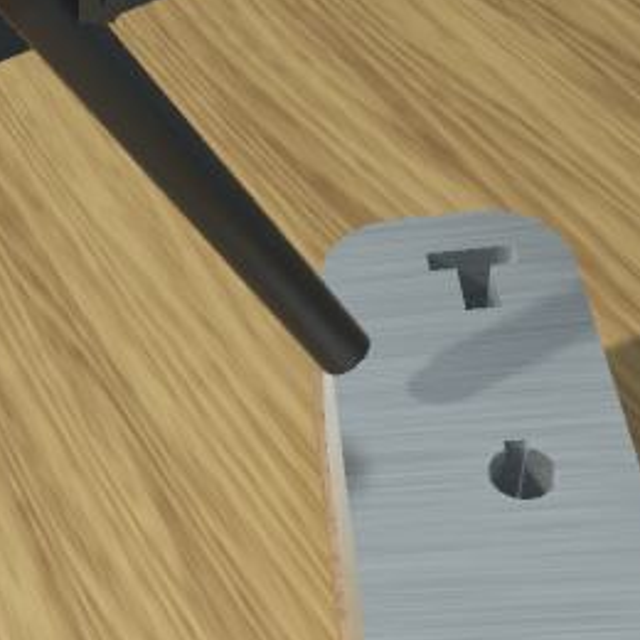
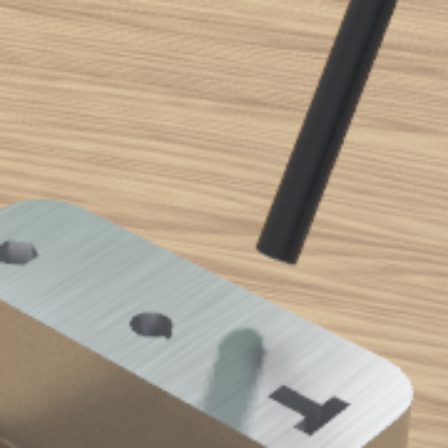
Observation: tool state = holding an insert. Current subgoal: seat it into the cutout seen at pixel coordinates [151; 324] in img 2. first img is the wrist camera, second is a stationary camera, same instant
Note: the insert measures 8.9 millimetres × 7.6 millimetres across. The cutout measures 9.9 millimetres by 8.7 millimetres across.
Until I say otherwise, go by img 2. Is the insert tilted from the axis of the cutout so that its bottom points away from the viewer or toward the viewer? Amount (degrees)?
Toward, 23°

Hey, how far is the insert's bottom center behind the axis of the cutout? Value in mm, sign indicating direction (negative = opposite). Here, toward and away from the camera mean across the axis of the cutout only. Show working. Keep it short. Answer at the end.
Img 2: bottom at (272, 255), cutout at (151, 324)
Img 1: bottom at (346, 353), cutout at (522, 473)
Let g be the gap along the axis, d the offset away from img 2's camera, and s the offset to the right in img 2
s ≈ 23.5 mm
In img 2 it looks 15.0 mm out along the axis: 0.81 g + 0.59 d - 0.02 s = 15.0
In img 1 it looks 12.2 mm out along the axis: 0.61 g - 0.64 d + 0.46 s = 12.2
Solving: g = 12.2 mm, d = 9.5 mm
Final answer: +9.5

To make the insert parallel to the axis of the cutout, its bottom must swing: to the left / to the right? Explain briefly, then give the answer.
Bottom at (272, 255)
50 mm back along its center line: (361, 24)
If it were straight, that would be at (286, 37)
The difference has a component of 78.9 px to the right
At about 5.2 px/mm, that's 78.9 / 5.2 = 15.2 mm
Its rear end leans asin(15.2 / 50) = 18° that way, so its bottom points to the left
Final answer: Right

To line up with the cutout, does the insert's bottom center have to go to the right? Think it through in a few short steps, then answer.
Bottom at (272, 255), cutout at (151, 324)
Gap along the axis ≈ 12.1 mm
Pushed straight in, it lands at (269, 305)
Its miss has a component of 117.0 px to the right
Scale that way ≈ 4.98 px/mm
Offset = 117.0 / 4.98 = 23.5 mm
Final answer: No
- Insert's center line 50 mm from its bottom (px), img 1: (126, 101)
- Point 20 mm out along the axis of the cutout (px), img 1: (540, 373)
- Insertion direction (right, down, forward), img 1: [0.19, 0.62, 0.76]
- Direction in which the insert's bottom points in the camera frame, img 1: [0.63, 0.53, 0.57]
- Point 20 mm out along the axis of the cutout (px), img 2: (154, 241)
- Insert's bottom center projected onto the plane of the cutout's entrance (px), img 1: (346, 410)

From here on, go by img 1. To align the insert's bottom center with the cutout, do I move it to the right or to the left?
Right

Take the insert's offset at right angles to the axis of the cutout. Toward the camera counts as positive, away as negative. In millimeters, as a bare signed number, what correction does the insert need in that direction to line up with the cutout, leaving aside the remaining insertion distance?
8.7
